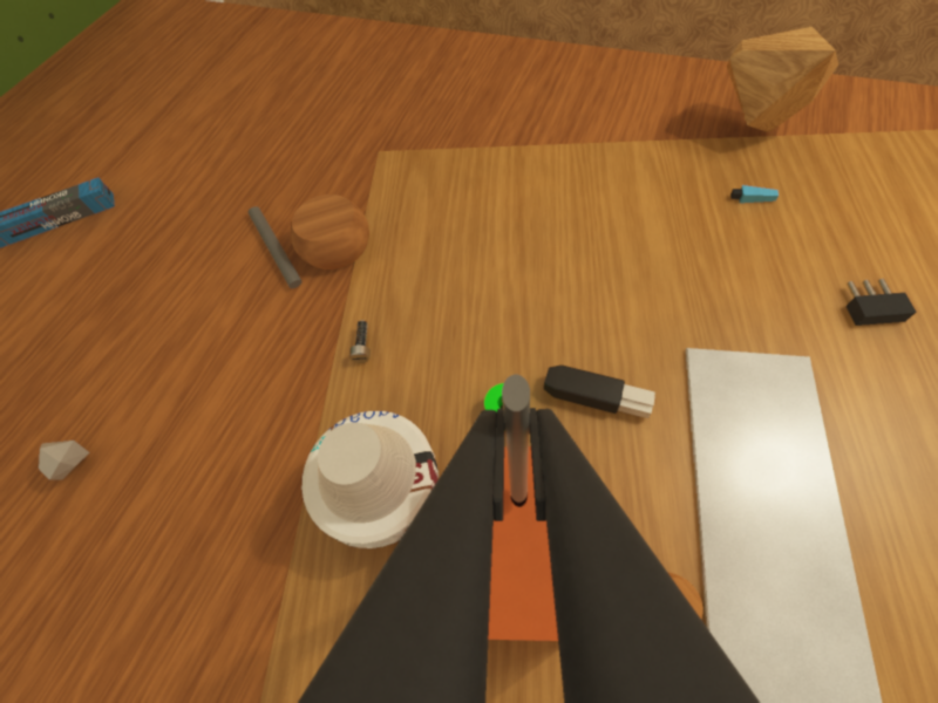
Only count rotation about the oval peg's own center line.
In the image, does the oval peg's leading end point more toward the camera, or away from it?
away
